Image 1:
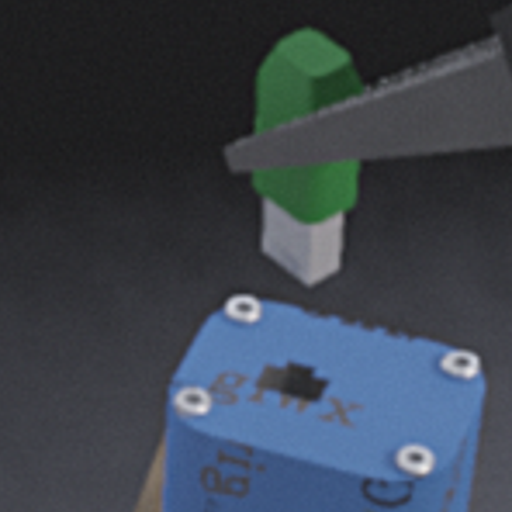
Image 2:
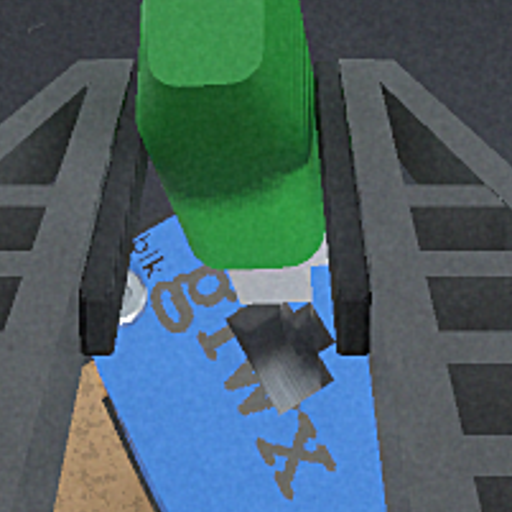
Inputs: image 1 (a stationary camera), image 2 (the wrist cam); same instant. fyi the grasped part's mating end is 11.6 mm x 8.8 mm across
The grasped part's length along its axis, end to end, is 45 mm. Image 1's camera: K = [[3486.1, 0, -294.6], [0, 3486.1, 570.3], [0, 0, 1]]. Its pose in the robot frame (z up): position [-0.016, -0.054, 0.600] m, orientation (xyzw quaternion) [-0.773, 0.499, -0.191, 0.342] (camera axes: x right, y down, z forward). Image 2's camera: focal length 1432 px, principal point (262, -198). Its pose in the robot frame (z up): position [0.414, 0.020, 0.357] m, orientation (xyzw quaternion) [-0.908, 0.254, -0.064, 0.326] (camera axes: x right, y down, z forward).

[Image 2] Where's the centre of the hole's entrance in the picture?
(278, 349)
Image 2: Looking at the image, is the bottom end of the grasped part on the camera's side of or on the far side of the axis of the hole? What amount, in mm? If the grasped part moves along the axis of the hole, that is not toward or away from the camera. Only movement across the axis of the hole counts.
1.4 mm to the far side
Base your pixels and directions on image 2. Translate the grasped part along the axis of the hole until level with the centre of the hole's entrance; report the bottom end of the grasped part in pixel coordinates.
(286, 334)
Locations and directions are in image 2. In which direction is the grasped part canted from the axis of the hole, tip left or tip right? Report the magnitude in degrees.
4.0° right
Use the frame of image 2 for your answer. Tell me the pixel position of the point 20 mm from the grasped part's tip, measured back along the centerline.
(250, 157)
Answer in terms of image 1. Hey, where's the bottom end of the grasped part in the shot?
(300, 260)
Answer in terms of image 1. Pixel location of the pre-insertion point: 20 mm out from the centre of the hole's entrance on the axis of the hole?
(300, 294)
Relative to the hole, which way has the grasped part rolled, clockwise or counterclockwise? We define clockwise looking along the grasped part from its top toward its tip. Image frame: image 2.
clockwise
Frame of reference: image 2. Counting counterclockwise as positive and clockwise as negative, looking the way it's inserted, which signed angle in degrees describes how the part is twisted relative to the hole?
-30.3°
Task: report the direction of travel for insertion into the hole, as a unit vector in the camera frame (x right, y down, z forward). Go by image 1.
[0.05, 0.72, 0.69]
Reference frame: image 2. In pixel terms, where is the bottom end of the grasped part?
(276, 242)
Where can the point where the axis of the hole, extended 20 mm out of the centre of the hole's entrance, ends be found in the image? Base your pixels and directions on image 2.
(270, 281)
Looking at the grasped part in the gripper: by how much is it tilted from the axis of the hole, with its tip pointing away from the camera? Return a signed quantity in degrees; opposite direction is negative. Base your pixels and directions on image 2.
1.3
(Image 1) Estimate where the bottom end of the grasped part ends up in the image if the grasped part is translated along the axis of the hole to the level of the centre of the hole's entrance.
(289, 377)
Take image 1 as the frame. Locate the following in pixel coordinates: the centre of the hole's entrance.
(292, 383)
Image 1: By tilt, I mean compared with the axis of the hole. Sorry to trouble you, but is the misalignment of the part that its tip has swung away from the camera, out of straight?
Yes
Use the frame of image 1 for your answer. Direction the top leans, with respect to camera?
Toward the camera.
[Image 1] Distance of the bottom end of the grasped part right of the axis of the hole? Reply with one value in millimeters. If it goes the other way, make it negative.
-0.5
